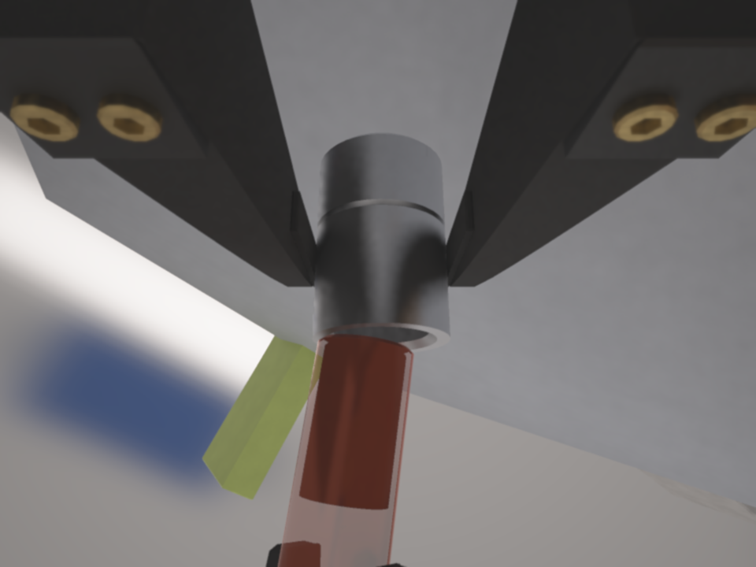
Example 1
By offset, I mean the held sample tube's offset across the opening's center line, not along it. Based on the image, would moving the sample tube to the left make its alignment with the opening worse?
Yes
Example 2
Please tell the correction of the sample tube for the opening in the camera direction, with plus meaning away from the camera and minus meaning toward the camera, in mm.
+4.3 mm
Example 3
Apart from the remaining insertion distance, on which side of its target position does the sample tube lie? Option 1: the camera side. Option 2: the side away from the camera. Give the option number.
1
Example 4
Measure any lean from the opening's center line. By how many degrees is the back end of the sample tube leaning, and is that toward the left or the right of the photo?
7.8°, toward the left.
